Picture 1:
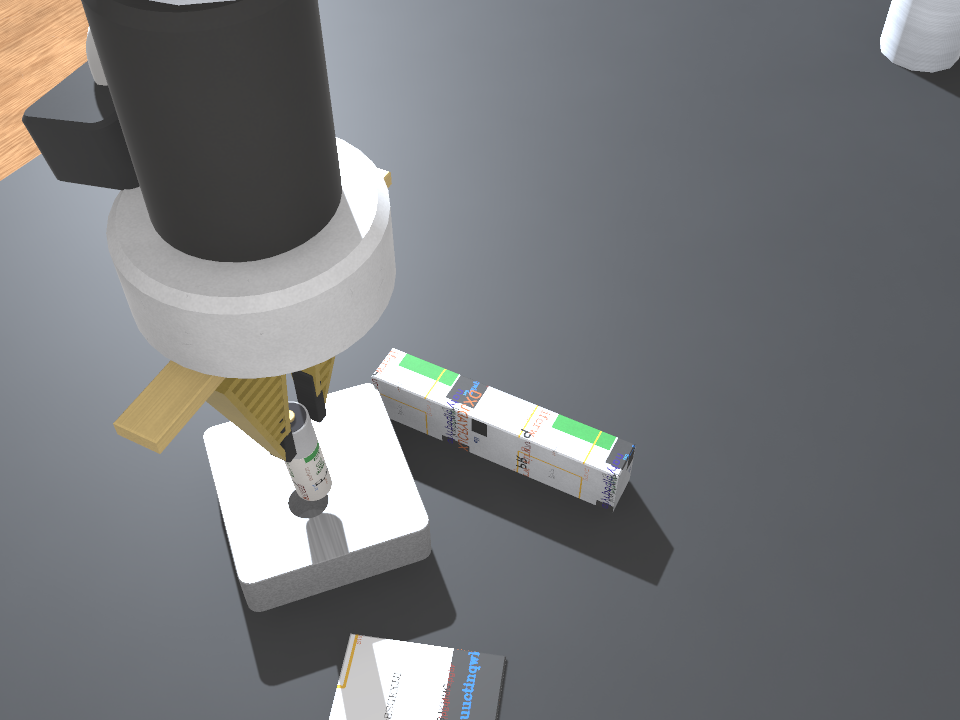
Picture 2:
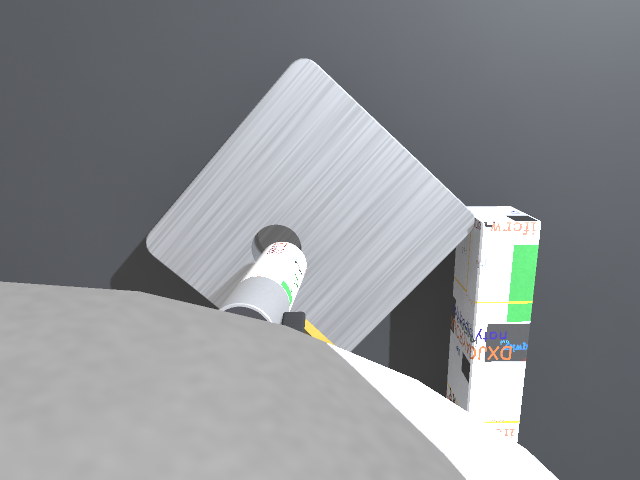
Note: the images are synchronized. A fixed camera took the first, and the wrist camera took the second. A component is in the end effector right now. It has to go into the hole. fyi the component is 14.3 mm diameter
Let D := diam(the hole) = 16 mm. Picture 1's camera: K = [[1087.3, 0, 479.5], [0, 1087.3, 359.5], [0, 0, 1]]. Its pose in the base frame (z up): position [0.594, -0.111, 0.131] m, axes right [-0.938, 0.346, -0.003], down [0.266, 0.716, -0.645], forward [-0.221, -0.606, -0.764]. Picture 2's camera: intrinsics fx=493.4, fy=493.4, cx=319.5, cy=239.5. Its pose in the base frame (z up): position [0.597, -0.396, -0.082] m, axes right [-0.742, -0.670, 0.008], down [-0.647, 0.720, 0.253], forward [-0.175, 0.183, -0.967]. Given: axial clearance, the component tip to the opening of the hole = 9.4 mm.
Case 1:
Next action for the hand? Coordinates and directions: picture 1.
Swing the component's rear end 4 deg right and 4 deg away from the camera, pivoting on its tip. Move the component 3.5 mm left. Then push it straight in.
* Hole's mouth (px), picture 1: (308, 501)
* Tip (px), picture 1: (314, 485)
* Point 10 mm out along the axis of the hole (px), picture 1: (305, 487)
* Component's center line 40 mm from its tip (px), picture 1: (293, 432)
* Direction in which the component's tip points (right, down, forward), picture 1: [0.06, 0.57, 0.82]
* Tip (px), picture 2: (283, 264)
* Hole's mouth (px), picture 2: (276, 248)
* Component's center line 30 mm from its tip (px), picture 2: (262, 300)
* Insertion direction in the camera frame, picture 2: [-0.01, -0.25, 0.97]
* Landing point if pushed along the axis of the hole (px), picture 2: (285, 255)
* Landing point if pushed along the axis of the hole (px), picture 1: (316, 498)
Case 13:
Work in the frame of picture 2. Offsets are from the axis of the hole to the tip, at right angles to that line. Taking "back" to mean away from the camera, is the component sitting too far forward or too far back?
too far back
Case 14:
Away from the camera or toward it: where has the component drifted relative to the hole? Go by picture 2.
Away from it
